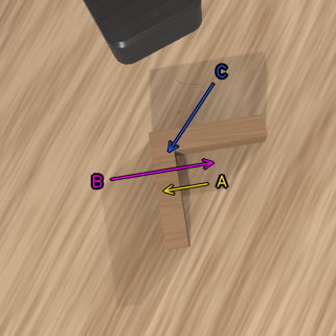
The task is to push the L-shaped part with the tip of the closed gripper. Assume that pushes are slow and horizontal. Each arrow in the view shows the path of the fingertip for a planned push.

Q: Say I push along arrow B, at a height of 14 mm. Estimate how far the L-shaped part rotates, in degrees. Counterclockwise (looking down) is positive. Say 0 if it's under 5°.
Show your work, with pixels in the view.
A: The push goes from [111, 179] to [212, 162].
In the view, it goes mostly right.
The center of mass is at [191, 165].
The push's line passes through the center of mass.
Pushing right, through the center of mass, slides it with almost no turn.
Answer: 0
